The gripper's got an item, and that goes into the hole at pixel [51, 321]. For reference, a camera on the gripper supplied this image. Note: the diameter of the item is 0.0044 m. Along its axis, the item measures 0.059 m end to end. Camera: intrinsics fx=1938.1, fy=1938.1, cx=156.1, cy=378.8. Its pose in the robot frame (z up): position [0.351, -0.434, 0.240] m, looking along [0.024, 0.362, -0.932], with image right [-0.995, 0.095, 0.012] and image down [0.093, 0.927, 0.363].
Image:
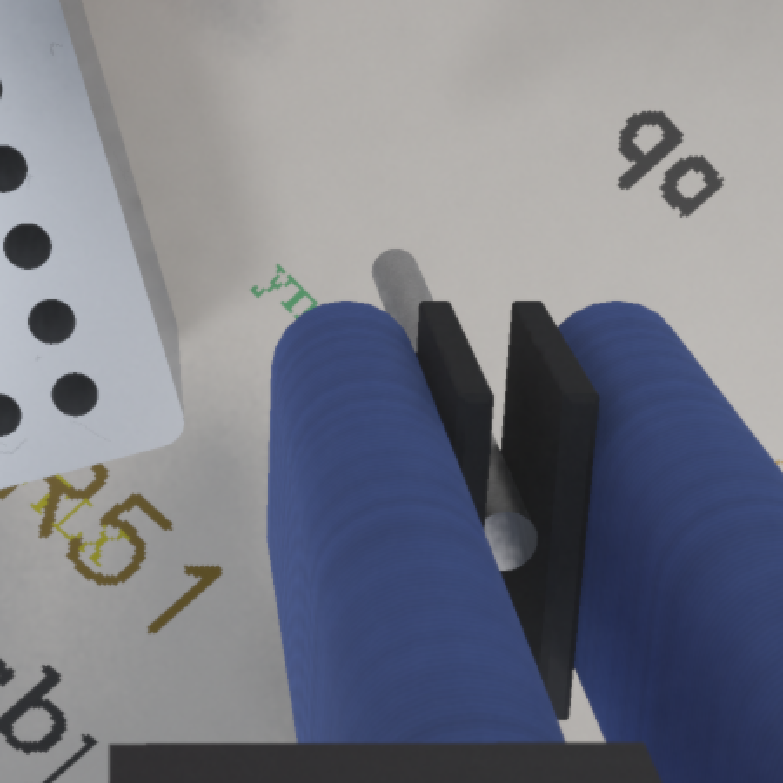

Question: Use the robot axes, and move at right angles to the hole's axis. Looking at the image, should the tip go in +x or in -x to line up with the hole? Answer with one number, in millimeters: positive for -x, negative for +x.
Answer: -33.6
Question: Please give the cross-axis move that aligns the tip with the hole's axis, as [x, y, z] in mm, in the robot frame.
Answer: [33.6, 3.5, 0.0]
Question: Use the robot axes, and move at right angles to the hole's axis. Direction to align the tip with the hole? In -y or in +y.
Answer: +y
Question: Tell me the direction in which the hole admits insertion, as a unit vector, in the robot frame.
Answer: [0.00, 0.00, -1.00]
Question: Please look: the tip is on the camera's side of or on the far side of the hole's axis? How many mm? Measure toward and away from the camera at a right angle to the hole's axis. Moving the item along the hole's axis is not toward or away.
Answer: camera's side, 2.2 mm
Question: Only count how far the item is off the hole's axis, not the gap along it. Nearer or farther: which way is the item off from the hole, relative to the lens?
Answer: Nearer
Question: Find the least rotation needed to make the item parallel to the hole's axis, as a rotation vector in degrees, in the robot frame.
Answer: [0, 0, 0]
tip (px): [394, 270]
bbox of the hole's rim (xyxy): [27, 299, 75, 343]
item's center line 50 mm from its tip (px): [482, 487]
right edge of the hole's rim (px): [75, 318]
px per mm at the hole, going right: 10.1
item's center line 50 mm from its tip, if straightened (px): [482, 487]
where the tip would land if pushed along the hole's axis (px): [388, 255]
